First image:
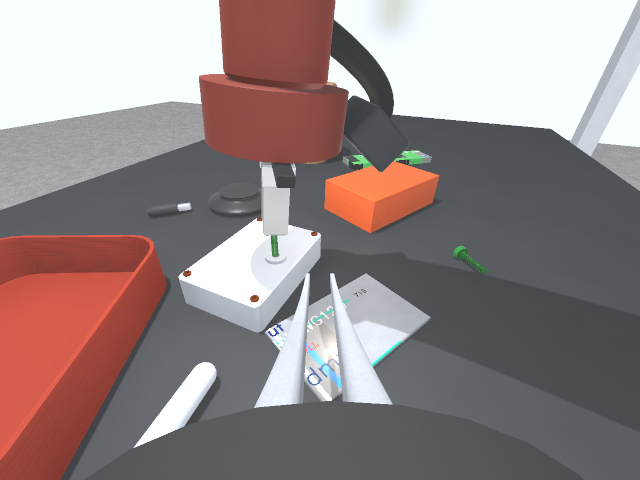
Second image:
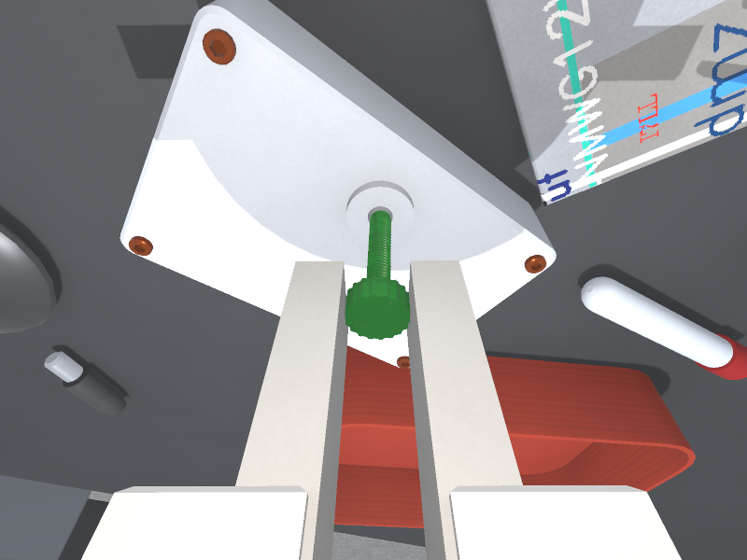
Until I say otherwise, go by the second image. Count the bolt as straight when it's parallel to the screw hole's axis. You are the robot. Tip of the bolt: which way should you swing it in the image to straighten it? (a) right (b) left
b
